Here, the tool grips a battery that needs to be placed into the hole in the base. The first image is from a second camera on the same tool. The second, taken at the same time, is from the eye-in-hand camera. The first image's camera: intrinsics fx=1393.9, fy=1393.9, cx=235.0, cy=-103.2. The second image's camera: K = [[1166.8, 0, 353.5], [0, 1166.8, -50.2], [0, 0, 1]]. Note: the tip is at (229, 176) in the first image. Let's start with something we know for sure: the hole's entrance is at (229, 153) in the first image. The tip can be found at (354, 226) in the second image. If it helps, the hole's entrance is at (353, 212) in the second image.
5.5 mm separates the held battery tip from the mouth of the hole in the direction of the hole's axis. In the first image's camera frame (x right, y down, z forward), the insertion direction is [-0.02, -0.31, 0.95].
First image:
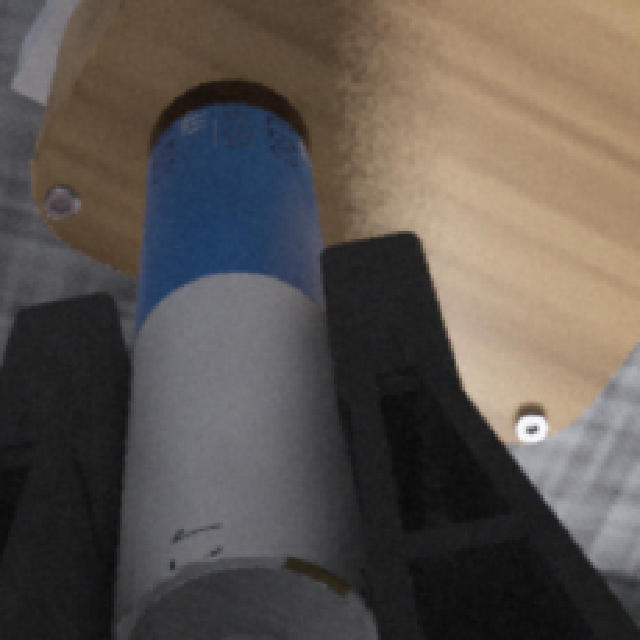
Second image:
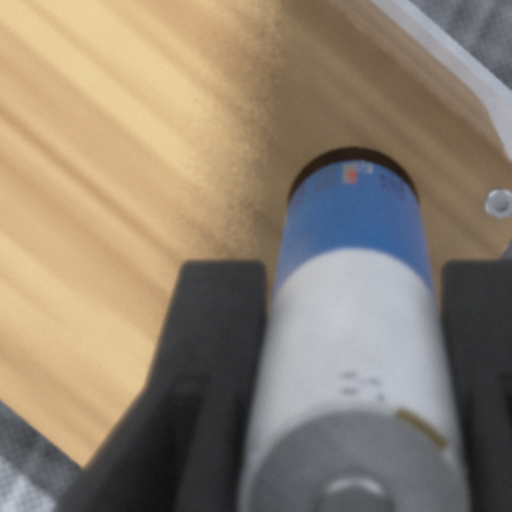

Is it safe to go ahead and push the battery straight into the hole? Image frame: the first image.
Yes. It's lined up and straight, so push it straight in.
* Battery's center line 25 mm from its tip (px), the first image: (234, 310)
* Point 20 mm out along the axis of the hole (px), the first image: (233, 249)
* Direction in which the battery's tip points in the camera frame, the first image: [-0.02, -0.31, 0.95]
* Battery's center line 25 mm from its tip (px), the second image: (354, 302)
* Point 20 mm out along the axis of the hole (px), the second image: (352, 266)
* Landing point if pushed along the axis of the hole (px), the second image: (354, 213)
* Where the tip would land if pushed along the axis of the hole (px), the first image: (228, 152)
